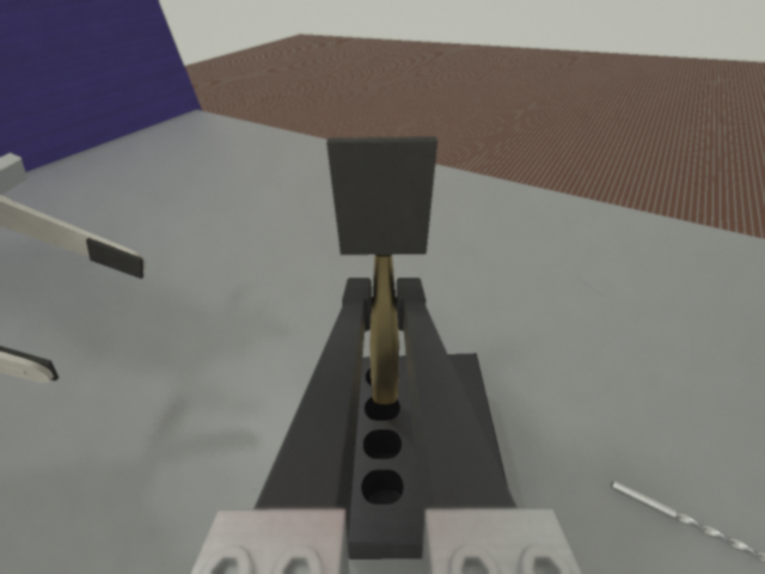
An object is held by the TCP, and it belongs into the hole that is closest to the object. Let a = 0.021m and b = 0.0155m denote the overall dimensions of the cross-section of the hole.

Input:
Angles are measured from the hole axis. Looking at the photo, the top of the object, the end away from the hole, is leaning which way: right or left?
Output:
right
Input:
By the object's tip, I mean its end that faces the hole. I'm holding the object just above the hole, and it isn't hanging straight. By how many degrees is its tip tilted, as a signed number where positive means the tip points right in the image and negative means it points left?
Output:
-3°
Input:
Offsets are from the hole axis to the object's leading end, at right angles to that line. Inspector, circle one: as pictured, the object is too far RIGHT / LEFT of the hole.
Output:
Right
